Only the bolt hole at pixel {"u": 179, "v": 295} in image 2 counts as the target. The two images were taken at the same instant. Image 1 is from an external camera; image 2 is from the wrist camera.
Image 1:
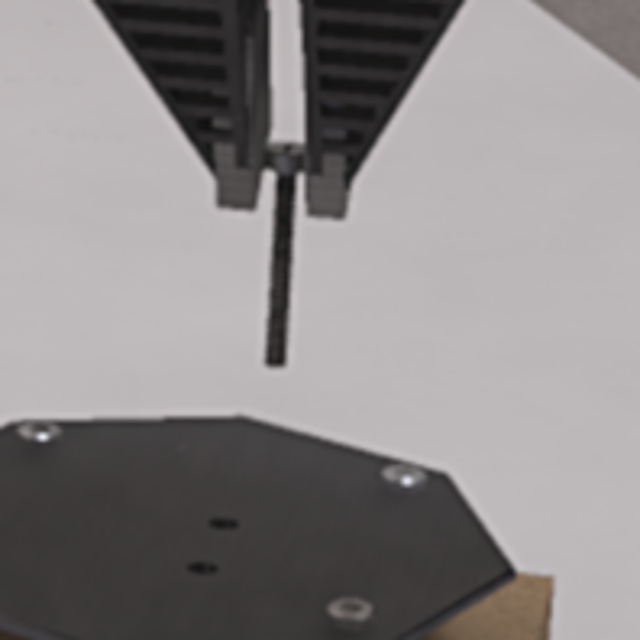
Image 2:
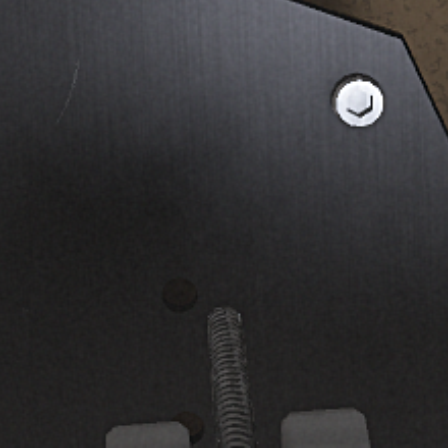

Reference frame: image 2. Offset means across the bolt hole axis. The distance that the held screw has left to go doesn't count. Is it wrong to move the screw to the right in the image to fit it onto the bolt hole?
Yes
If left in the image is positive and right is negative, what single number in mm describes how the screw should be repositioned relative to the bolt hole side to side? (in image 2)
+4 mm
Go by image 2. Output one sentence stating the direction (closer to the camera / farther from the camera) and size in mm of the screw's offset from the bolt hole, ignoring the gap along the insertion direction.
The screw is 7 mm closer to the camera.
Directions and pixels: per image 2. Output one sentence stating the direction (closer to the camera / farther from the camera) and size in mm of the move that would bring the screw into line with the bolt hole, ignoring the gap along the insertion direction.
Move it 7 mm farther from the camera.
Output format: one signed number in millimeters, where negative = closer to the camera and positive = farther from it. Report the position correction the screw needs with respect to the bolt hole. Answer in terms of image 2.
7
